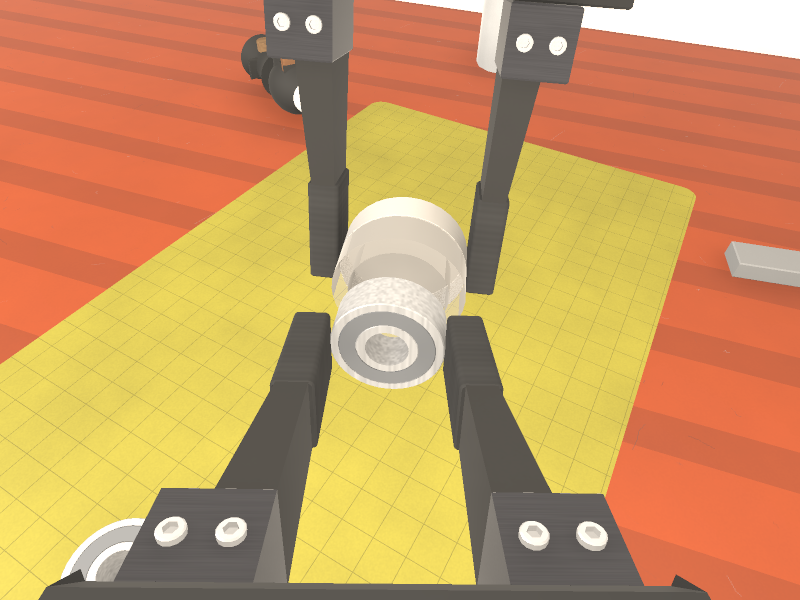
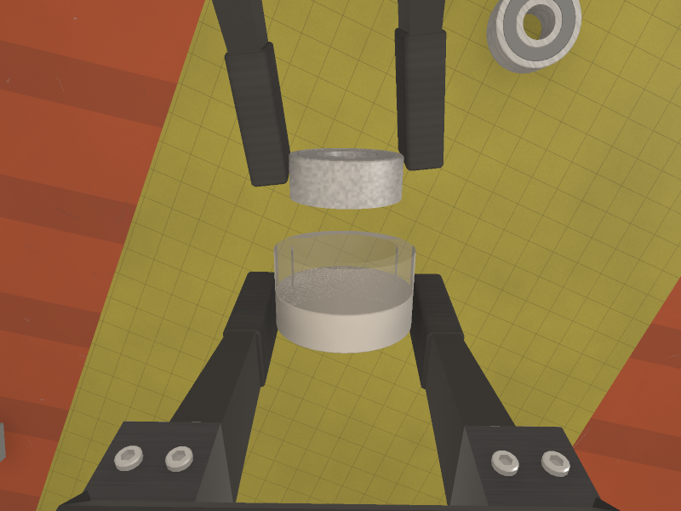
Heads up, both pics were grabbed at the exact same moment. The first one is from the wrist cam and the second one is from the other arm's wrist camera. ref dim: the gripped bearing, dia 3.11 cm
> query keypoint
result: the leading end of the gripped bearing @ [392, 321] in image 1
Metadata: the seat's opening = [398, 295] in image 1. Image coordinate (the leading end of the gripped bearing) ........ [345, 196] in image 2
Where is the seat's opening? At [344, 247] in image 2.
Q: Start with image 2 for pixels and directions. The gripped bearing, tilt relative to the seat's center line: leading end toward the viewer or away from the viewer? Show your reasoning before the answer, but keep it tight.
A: If it were straight, the gripped bearing would be seen about 81° from end-on
It's seen about 78° from end-on
Its tail end leans 81 - 78 = 3° toward the viewer, so its leading end points away from the viewer
Answer: Away
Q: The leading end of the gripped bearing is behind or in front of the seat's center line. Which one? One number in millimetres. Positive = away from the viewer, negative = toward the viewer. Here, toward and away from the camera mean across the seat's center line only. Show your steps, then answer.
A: Image 2: leading end at [345, 196], seat at [344, 247]
Image 1: leading end at [392, 321], seat at [398, 295]
Let g be the gap along the axis, d the offset away from image 2's camera, and s the offset to the right in image 2
s ≈ 0.1 mm
In image 2 it looks 14.2 mm out along the axis: 0.96 g + 0.27 d = 14.2
In image 1 it looks 7.8 mm out along the axis: 0.65 g + 0.76 d + 0.07 s = 7.8
Solving: g = 15.7 mm, d = -3.2 mm
Answer: -3.2
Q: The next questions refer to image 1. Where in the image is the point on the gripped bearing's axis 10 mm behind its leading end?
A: [387, 345]
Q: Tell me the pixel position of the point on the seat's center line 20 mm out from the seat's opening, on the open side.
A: [390, 340]
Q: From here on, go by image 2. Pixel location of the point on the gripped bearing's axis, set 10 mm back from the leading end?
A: [346, 160]
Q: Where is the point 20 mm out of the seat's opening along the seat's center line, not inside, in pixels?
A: [345, 179]
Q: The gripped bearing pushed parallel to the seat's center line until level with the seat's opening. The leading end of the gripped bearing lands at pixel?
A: [344, 249]
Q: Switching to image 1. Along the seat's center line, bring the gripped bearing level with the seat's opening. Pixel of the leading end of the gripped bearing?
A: [398, 287]
